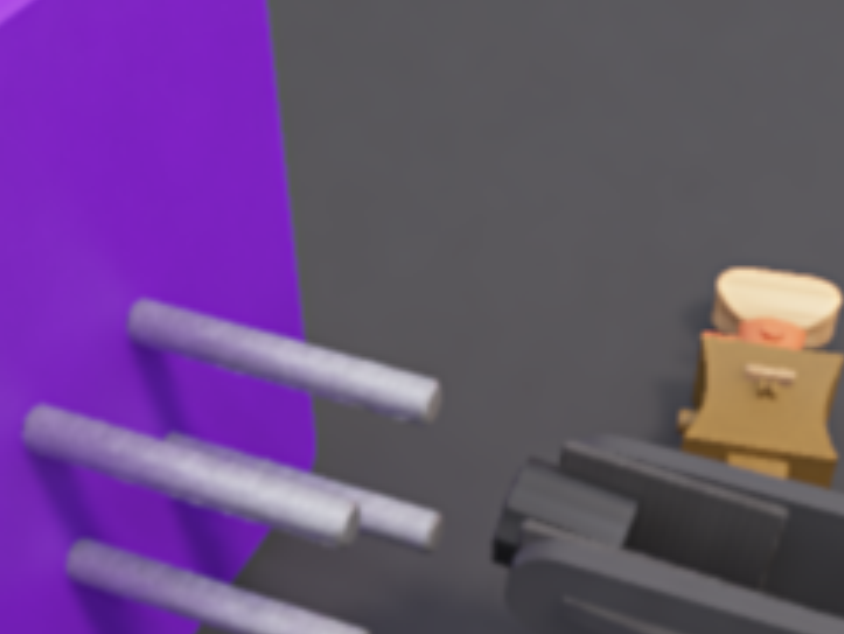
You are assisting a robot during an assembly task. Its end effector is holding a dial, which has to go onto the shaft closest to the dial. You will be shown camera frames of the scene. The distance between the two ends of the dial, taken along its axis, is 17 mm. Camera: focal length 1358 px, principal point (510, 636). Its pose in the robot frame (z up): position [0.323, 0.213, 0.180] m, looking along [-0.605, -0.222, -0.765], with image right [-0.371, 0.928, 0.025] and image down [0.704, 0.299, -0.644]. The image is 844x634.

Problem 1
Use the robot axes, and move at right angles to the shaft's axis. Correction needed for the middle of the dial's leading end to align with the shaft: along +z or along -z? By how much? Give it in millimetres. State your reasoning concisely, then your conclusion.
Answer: Move toward the bottom of the picture ≈ 6.5 mm, along [0.74, 0.00, -0.68]
Move to the far side ≈ 2.8 mm, along [-0.68, 0.00, -0.74]
z: 6.5 × -0.68 + 2.8 × -0.74 = -6.5 mm
So: -z, 6.5 mm
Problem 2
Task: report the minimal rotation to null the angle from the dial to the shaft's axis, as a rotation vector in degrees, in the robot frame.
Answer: [7, 0, -2]
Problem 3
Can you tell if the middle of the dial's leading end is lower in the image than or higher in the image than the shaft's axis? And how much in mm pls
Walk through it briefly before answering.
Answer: Leading end at (510, 508), shaft at (436, 534)
Gap along the axis ≈ 10.0 mm
Pushed straight on, it lands at (444, 488)
Its miss has a component of 46.0 px toward the top of the picture
Scale that way ≈ 7.1 px/mm
Offset = 46.0 / 7.1 = 6.5 mm
So: higher, 6.5 mm
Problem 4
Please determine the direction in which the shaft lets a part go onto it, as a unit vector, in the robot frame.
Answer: [0.00, -1.00, 0.00]
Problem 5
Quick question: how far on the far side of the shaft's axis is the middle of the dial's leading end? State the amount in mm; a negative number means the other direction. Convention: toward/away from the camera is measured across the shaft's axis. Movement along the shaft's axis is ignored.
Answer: -2.8
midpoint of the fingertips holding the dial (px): (537, 521)
